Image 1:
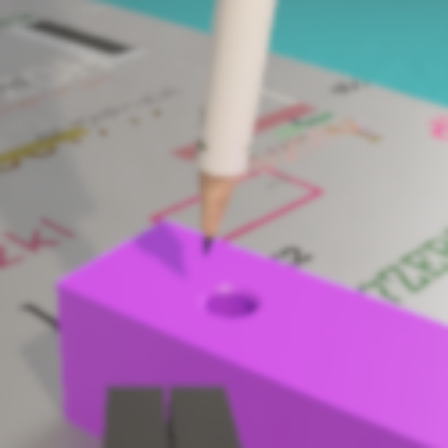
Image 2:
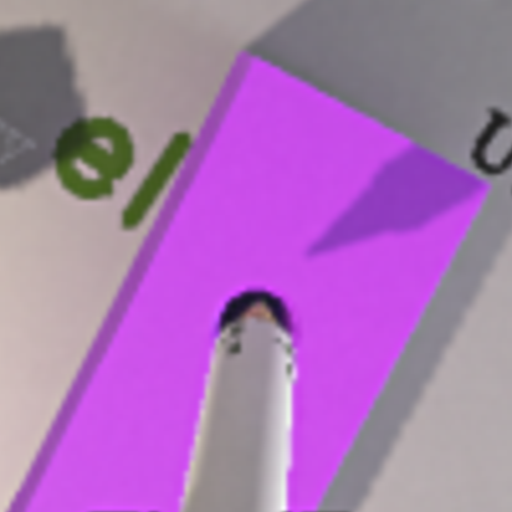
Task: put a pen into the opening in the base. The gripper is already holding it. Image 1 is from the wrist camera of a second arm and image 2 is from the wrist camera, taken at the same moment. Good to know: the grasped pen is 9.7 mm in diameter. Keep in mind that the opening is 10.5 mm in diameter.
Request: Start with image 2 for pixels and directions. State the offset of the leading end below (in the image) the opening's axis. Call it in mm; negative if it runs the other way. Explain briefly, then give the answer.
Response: Leading end at [261, 303], opening at [256, 328]
Gap along the axis ≈ 10.3 mm
Pushed straight in, it lands at [255, 290]
Its miss has a component of 38.2 px up in the image
Scale that way ≈ 7.15 px/mm
Offset = 38.2 / 7.15 = 5.3 mm
Final answer: -5.3
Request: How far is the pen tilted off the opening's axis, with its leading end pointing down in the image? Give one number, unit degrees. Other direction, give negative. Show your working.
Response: Leading end at [261, 303]
50 mm back along its center line: [241, 449]
If it were straight, that would be at [296, 392]
The difference has a component of 56.5 px down in the image
At about 9.59 px/mm, that's 56.5 / 9.59 = 5.9 mm
Its rear end leans asin(5.9 / 50) = 7° that way, so its leading end points up in the image
Final answer: -7
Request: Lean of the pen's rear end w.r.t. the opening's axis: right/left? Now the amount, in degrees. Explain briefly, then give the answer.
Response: Leading end at [261, 303]
50 mm back along its center line: [241, 449]
If it were straight, that would be at [296, 392]
The difference has a component of 54.7 px left
At about 9.89 px/mm, that's 54.7 / 9.89 = 5.5 mm
Its rear end leans asin(5.5 / 50) = 6° that way, so its leading end points right
Final answer: left, 6°
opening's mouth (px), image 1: [230, 301]
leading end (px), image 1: [205, 254]
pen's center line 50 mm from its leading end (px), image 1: [242, 22]
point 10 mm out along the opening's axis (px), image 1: [232, 258]
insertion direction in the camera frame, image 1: [-0.01, 0.89, 0.46]
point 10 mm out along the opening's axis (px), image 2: [261, 343]
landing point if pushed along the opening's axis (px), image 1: [204, 298]
